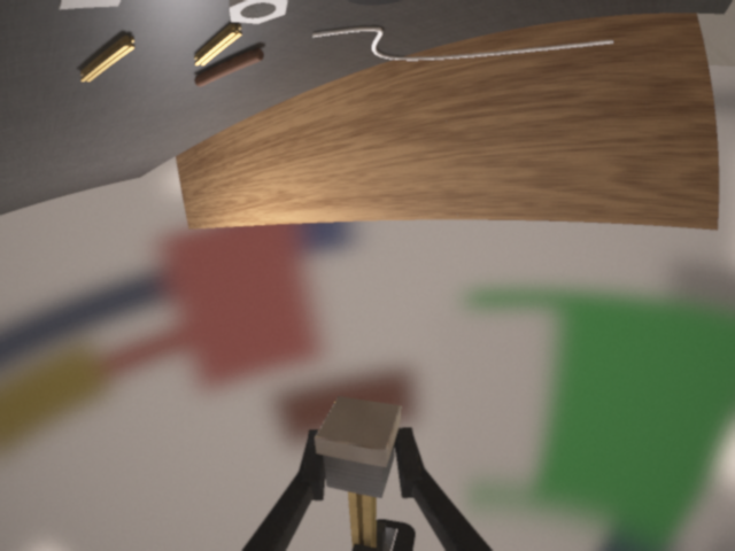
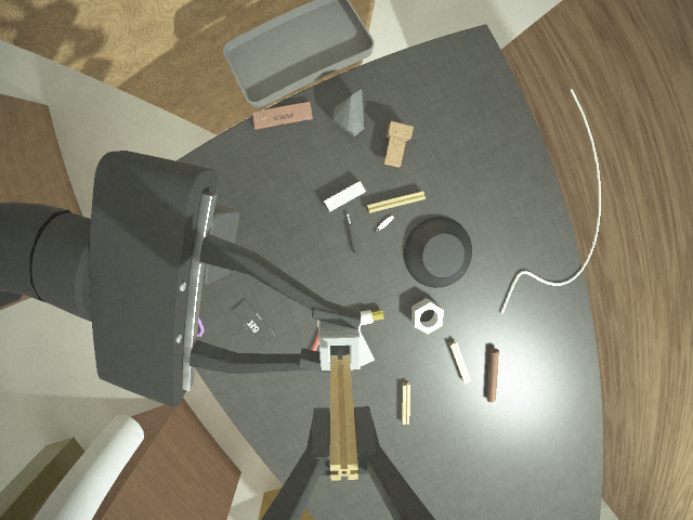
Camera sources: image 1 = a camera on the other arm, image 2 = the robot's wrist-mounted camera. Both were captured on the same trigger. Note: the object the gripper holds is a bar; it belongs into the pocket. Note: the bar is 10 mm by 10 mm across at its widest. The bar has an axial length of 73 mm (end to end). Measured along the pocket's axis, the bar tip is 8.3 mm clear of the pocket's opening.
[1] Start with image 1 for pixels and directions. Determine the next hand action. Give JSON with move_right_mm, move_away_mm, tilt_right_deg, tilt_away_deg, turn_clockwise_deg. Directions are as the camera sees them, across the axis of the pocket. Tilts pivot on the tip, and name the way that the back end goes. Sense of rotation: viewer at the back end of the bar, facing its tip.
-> {"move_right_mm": -0.2, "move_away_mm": -0.1, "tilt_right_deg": 0, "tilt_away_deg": 0, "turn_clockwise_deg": 0}
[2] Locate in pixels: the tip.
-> (362, 485)
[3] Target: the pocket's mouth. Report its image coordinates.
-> (361, 473)
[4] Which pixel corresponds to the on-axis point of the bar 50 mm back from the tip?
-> (364, 541)
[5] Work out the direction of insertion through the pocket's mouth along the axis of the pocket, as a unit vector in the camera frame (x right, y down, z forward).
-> [-0.01, -0.95, -0.32]
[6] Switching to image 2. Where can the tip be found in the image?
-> (340, 362)
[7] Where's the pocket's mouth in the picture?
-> (339, 354)
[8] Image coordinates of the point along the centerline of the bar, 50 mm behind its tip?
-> (342, 430)
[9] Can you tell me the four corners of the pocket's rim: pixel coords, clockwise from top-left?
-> (329, 346), (349, 345), (349, 362), (330, 362)
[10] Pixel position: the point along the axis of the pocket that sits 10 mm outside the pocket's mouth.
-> (340, 364)
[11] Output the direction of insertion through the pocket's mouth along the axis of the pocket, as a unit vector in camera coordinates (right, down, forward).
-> [-0.03, -0.31, 0.95]
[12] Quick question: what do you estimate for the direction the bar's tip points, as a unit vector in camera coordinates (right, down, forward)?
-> [-0.03, -0.31, 0.95]
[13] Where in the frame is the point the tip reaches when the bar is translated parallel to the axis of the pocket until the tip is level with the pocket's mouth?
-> (340, 354)
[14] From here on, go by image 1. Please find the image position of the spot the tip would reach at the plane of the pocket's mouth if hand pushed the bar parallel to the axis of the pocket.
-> (362, 473)
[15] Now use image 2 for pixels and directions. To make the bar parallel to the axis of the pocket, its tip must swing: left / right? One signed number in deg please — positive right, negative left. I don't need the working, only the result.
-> 0.0
